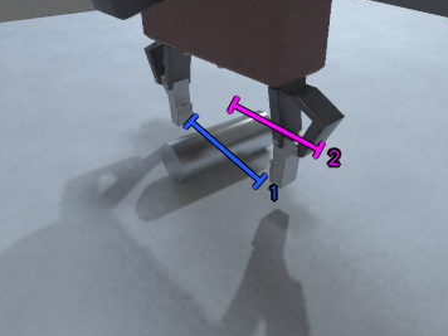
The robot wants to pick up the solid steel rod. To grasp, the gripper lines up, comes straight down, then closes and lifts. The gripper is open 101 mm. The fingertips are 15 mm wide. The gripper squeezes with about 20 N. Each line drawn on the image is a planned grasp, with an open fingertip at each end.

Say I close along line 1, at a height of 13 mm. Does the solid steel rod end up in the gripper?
Yes.
